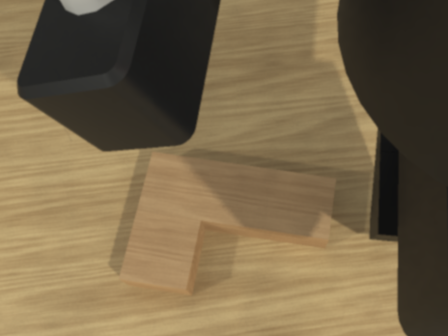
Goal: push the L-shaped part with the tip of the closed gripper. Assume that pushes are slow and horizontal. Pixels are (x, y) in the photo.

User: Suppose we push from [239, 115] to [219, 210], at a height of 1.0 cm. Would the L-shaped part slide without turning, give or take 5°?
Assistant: Yes
